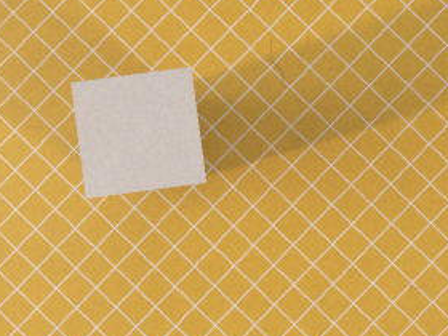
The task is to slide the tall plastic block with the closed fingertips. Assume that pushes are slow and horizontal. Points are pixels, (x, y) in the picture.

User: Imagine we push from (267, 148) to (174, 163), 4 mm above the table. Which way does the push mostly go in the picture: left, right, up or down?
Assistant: left

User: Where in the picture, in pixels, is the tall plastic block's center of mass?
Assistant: (149, 138)

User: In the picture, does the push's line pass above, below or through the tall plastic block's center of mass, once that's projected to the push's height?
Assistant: Below it

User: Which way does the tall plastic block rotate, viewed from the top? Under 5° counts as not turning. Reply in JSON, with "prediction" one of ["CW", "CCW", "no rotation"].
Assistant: {"prediction": "CW"}
